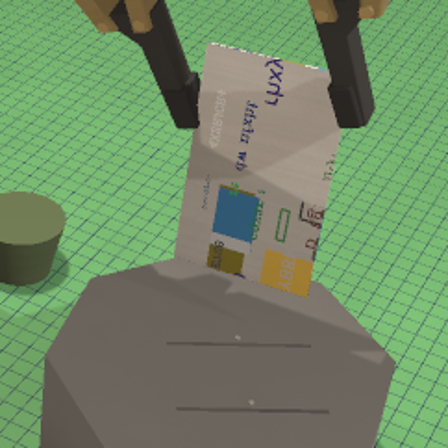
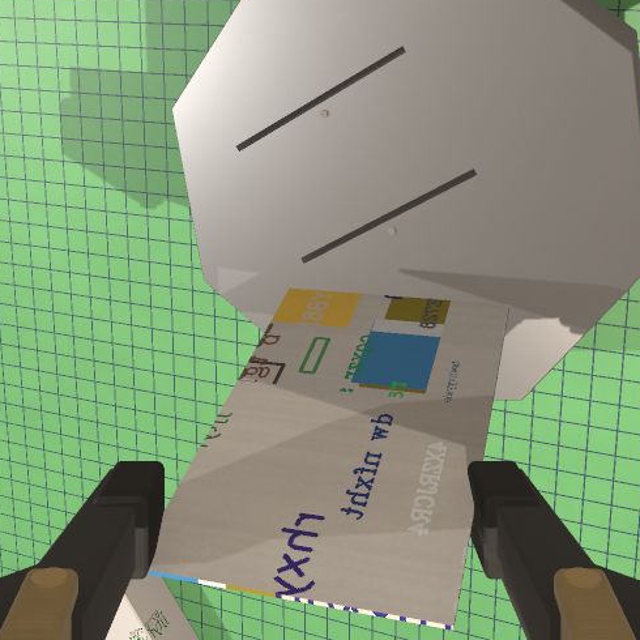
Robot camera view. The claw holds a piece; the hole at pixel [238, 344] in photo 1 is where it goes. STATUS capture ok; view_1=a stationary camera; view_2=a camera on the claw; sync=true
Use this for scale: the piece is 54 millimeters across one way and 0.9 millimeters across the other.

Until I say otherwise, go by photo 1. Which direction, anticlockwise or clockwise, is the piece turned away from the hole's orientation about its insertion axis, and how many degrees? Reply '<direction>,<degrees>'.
clockwise,30
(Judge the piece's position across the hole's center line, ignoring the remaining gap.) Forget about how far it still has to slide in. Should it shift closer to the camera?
Yes
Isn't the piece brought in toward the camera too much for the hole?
No
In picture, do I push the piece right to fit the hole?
Yes
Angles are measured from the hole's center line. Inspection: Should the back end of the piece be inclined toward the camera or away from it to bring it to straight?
The back end should be inclined 13° toward the camera.
